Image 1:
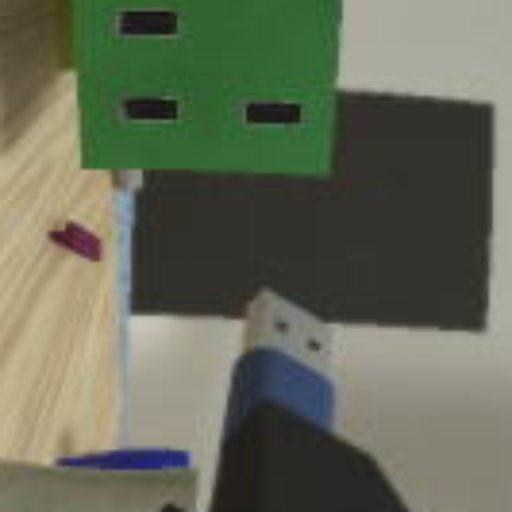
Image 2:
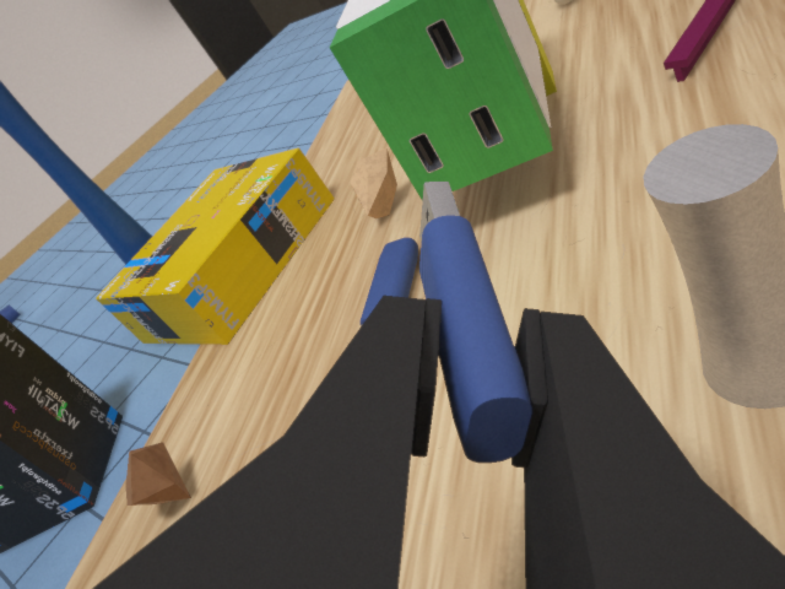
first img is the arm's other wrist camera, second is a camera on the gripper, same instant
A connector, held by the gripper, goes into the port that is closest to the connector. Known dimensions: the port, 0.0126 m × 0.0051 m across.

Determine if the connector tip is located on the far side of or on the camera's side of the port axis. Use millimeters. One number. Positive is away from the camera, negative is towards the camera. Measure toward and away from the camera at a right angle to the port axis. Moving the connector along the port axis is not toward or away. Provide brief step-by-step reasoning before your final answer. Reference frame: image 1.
Image 1: leading end at (290, 316), port at (272, 113)
Image 2: leading end at (433, 209), port at (445, 44)
Let g be the gap along the axis, d the offset away from image 1's camera, and s the offset to the right in image 1
s ≈ -0.1 mm
In image 1 it looks 28.6 mm out along the axis: 0.33 g + 0.95 d = 28.6
In image 2 it looks 28.3 mm out along the axis: 0.35 g - 0.61 d - 0.71 s = 28.3
Solving: g = 82.9 mm, d = 1.3 mm
Answer: 1.3
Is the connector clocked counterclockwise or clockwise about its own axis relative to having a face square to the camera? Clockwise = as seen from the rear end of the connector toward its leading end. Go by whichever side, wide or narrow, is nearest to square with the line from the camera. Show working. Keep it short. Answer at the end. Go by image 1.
Across its leading end, its midline runs from (255, 296) to (324, 336)
Square to the camera, that would run from (248, 312) to (332, 321)
So it's rolled about 32° clockwise
Answer: Clockwise
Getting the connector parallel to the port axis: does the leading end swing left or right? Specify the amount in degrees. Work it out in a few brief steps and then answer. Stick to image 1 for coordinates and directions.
Leading end at (290, 316)
10 mm back along its center line: (285, 367)
If it were straight, that would be at (293, 357)
The difference has a component of 9.0 px left
At about 7.54 px/mm, that's 9.0 / 7.54 = 1.2 mm
Its rear end leans asin(1.2 / 10) = 7° that way, so its leading end points right
Answer: Left, 7°
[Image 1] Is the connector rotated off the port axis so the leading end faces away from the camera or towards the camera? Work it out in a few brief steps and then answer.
If it were straight, the connector would be seen about 33° from end-on
It's seen about 43° from end-on
Its rear end leans 43 - 33 = 10° away from the camera, so its leading end points towards the camera
Answer: Towards
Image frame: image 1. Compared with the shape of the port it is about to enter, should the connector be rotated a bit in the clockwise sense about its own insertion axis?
No
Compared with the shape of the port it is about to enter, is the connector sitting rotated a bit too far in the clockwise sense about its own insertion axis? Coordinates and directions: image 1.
Yes
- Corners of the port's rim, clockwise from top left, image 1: (245, 101), (301, 103), (300, 124), (244, 122)
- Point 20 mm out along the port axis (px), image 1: (276, 144)
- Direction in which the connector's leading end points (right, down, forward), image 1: [0.17, -0.77, 0.61]
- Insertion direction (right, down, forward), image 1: [0.08, -0.65, 0.76]
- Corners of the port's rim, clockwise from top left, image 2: (426, 28), (443, 19), (463, 60), (447, 68)
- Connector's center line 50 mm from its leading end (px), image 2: (496, 427)
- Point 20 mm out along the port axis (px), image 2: (441, 73)
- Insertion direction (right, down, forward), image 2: [0.08, -0.65, 0.76]
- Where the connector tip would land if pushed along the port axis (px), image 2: (450, 41)
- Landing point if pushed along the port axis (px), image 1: (272, 119)
